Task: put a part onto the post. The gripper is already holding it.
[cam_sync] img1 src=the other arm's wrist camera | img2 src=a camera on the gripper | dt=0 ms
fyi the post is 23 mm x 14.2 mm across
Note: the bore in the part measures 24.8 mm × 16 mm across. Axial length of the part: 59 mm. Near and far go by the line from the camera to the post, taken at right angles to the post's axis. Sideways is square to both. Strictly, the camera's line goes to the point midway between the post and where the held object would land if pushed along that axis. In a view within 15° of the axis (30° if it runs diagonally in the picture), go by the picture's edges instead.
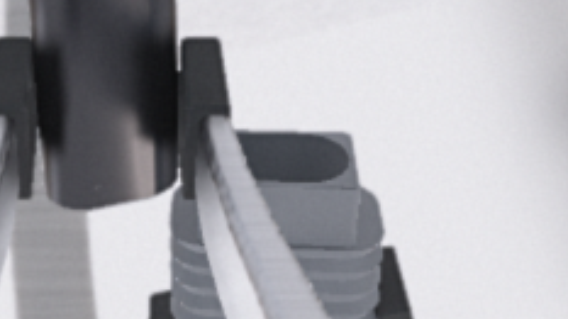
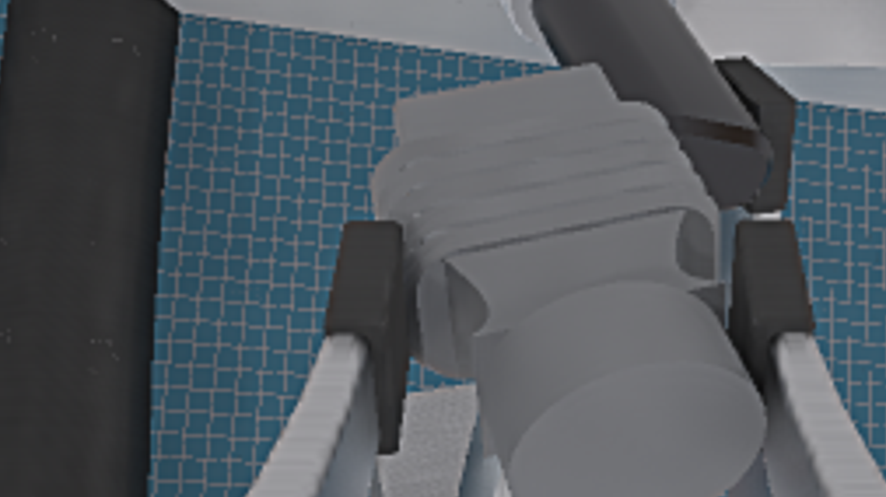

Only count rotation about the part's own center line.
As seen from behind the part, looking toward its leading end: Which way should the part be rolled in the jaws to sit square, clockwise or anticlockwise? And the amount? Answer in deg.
clockwise, 3°
